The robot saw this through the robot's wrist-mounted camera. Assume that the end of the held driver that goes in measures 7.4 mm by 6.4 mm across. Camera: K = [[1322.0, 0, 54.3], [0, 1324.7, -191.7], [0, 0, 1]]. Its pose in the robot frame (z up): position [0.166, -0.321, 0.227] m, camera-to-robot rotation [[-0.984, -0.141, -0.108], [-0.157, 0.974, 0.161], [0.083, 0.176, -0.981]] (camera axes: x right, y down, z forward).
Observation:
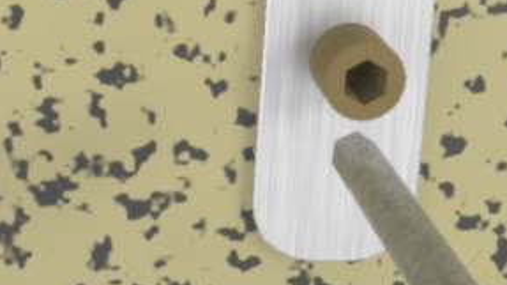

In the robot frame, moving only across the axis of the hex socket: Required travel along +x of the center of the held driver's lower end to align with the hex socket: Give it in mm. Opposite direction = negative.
-7.1
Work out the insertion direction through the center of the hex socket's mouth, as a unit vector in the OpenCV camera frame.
[-0.08, -0.18, 0.98]
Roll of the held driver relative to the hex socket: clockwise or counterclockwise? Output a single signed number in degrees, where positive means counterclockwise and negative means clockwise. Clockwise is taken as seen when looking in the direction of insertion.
-4
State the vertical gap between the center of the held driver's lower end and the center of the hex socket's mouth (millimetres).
18.2 mm
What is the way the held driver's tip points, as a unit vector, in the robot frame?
[-0.01, -0.01, -1.00]
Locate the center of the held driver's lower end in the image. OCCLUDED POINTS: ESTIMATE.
(352, 152)
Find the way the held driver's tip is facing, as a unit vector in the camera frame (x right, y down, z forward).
[-0.07, -0.18, 0.98]
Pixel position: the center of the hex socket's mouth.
(365, 82)
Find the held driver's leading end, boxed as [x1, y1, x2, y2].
[334, 133, 371, 170]
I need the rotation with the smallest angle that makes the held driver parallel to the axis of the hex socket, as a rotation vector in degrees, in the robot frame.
[1, 0, 0]
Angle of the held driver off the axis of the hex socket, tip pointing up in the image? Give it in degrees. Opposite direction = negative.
0
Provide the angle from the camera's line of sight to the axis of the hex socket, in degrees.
28°
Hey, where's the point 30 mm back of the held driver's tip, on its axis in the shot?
(420, 252)
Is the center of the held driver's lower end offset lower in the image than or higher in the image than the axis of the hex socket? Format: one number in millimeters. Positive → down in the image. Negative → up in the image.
3.7
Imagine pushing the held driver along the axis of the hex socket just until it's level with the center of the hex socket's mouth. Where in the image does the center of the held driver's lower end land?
(319, 105)
